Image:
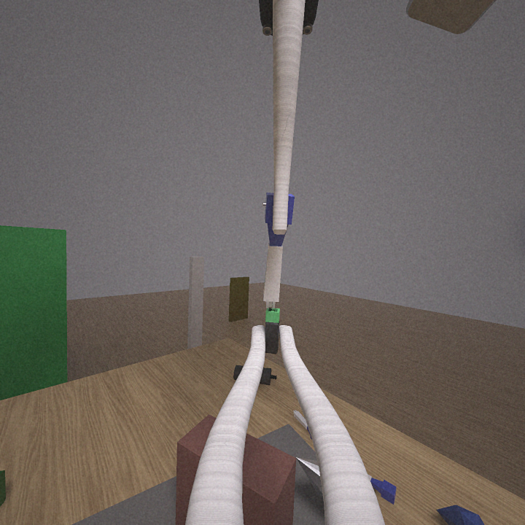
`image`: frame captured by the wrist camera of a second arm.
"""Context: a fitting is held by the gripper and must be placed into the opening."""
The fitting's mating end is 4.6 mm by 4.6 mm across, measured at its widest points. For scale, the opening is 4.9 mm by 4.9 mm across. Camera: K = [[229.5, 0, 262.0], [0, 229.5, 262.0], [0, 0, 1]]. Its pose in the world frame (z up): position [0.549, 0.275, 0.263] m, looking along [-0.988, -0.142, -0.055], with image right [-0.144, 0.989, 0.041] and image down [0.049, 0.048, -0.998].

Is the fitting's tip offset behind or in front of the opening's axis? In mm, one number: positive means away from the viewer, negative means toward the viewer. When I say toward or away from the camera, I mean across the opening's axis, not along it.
0.0
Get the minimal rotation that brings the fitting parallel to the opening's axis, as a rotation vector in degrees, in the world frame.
[4, -15, 0]
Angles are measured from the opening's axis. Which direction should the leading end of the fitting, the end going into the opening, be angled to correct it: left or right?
right
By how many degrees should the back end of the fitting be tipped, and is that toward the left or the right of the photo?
3°, toward the left.
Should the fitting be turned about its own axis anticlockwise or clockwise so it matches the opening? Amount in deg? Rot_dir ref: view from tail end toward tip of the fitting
Hard to tell from this view: somewhere between 46° clockwise and 10° anticlockwise. I'd look again from closer, or from another side.
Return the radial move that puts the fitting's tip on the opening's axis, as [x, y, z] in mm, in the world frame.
[-0.1, 1.7, 0.0]
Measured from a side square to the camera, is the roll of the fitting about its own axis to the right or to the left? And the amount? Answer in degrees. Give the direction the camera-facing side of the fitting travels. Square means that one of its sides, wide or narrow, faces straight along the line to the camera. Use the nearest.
Hard to tell from this view: somewhere between 9° left and 47° right. I'd look again from closer, or from another side.
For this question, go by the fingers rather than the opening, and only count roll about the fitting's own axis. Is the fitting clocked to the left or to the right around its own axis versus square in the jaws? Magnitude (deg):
Hard to tell from this view: somewhere between 16° left and 40° right. I'd look again from closer, or from another side.
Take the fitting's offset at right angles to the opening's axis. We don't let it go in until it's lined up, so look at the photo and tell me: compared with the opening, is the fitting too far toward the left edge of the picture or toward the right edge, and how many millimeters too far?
Toward the left edge, 1.7 mm
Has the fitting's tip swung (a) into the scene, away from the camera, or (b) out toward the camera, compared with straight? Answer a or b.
a
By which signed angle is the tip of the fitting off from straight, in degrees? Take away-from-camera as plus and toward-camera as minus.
+16°
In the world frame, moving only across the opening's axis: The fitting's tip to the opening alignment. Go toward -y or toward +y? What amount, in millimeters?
1.7 mm +y
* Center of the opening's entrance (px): (273, 310)
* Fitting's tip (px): (270, 306)
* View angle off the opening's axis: 72°
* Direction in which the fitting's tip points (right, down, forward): [-0.06, 0.92, 0.38]
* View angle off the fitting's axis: 57°
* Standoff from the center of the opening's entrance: 2.2 mm
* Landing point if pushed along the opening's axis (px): (270, 309)
